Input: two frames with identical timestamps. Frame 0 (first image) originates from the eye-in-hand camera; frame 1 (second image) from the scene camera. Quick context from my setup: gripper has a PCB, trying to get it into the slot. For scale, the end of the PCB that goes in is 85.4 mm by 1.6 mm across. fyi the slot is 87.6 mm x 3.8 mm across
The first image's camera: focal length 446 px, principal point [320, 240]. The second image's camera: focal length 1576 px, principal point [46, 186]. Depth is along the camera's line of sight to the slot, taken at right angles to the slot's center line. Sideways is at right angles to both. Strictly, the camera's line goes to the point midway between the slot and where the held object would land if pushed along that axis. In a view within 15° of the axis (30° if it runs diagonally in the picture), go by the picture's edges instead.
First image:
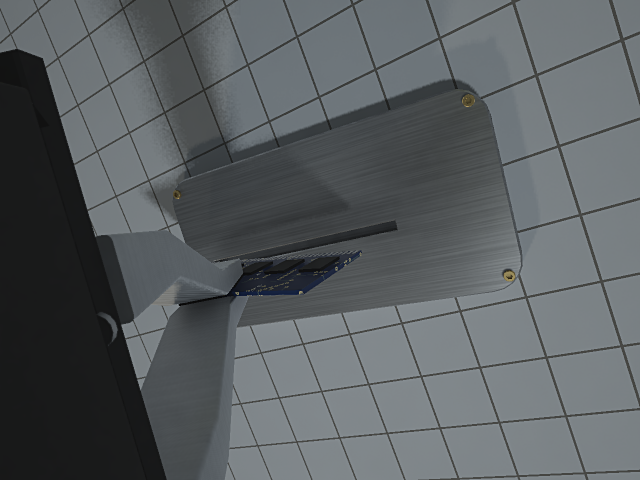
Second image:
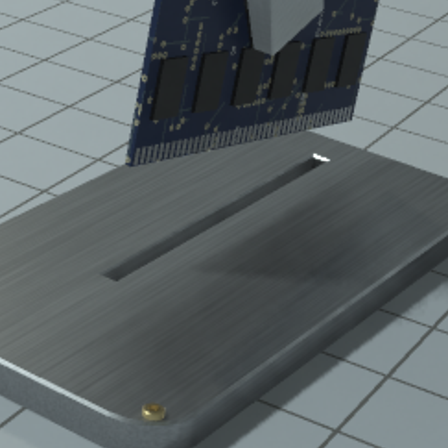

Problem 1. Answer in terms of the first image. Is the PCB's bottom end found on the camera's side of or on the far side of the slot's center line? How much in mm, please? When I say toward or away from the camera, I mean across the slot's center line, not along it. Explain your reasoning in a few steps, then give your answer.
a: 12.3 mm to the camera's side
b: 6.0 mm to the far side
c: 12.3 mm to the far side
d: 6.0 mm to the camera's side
The first image: leading end at [265, 259], slot at [296, 247]
The second image: leading end at [247, 141], slot at [223, 211]
Let g be the gap along the axis, d the offset away from the first image's camera, and s the offset downward in the first image
s ≈ -1.8 mm
In the first image it looks 12.9 mm out along the axis: 0.49 g + 0.87 d + 0.01 s = 12.9
In the second image it looks 16.4 mm out along the axis: 0.9 g + 0.41 d + 0.11 s = 16.4
Solving: g = 15.7 mm, d = 6.0 mm
Final answer: b

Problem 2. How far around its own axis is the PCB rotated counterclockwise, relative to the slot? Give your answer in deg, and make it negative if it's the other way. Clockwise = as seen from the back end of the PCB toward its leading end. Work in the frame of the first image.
-5

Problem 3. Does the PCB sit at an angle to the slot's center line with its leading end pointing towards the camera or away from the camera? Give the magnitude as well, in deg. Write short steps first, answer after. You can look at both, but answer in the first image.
If it were straight, the PCB would be seen about 34° from end-on
It's seen about 41° from end-on
Its back end leans 41 - 34 = 7° away from the camera, so its leading end points towards the camera
Final answer: towards, 7°
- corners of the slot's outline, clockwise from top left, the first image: [214, 261], [394, 220], [396, 230], [216, 269]
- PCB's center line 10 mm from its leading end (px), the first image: [250, 267]
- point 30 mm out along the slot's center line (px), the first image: [260, 267]
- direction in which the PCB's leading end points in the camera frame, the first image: [0.50, -0.26, 0.83]
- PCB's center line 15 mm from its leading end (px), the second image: [261, 77]
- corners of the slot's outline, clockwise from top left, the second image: [101, 273], [313, 155], [326, 159], [116, 280]
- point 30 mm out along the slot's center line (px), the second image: [240, 87]
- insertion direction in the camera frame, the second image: [-0.07, 0.90, 0.42]
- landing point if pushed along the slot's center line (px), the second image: [239, 203]
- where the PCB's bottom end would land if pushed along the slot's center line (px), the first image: [283, 249]
